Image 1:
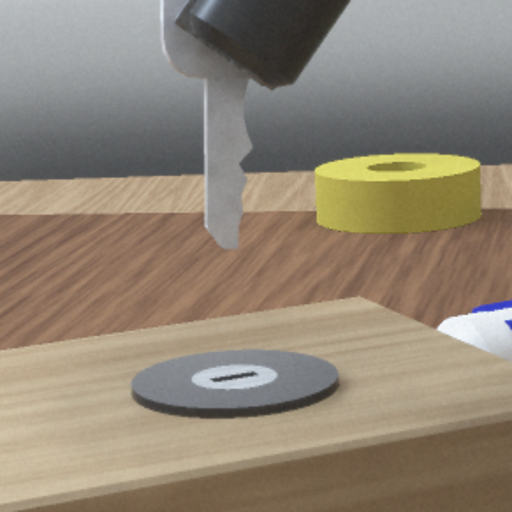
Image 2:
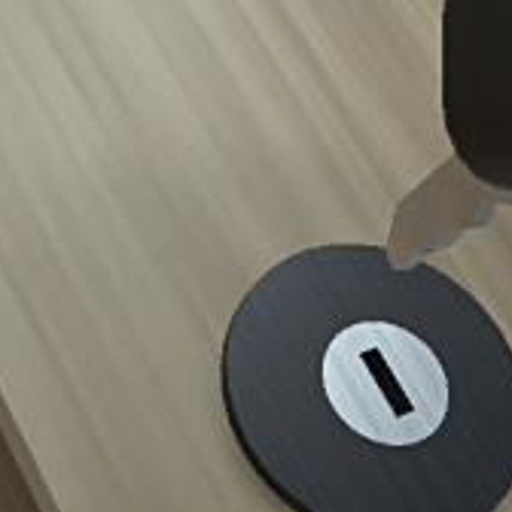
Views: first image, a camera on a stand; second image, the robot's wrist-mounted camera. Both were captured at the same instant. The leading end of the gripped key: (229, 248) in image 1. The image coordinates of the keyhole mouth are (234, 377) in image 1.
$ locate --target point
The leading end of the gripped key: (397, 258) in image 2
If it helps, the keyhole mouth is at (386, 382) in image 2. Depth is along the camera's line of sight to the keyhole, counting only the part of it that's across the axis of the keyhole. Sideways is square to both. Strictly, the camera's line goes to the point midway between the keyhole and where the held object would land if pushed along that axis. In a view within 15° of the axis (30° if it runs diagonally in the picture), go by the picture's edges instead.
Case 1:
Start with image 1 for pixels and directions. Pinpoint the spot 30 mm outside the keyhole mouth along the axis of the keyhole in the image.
(223, 175)

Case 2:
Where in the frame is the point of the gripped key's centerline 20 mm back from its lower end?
(228, 104)

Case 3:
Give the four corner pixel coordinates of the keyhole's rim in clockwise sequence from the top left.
(209, 379), (253, 371), (259, 375), (214, 382)

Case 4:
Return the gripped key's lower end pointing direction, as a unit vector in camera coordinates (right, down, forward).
[0.01, 1.00, 0.05]

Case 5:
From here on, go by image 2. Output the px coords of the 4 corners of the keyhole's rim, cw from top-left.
(358, 353), (376, 346), (415, 410), (396, 418)

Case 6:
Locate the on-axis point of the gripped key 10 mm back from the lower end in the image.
(471, 195)

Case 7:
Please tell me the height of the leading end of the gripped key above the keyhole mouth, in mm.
21 mm

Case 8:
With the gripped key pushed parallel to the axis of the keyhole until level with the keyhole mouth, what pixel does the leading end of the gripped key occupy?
(292, 385)

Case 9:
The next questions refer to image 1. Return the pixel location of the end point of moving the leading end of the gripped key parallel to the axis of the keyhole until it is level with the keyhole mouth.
(238, 395)

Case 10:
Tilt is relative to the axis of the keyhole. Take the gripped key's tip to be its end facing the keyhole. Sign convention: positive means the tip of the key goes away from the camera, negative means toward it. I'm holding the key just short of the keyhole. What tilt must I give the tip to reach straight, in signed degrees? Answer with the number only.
7.4

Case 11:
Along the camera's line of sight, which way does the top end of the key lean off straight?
Away from the camera

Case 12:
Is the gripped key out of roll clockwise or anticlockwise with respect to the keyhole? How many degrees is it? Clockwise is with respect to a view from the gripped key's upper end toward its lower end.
clockwise, 11.3 degrees

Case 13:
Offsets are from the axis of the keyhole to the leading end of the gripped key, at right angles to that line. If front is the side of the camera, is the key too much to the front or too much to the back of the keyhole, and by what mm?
Too much to the front, 9 mm.

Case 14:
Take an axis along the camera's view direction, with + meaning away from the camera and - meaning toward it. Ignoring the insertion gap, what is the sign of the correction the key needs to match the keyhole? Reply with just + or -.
+

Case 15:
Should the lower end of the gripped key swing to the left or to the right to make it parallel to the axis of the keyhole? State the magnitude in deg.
right, 2.9 degrees
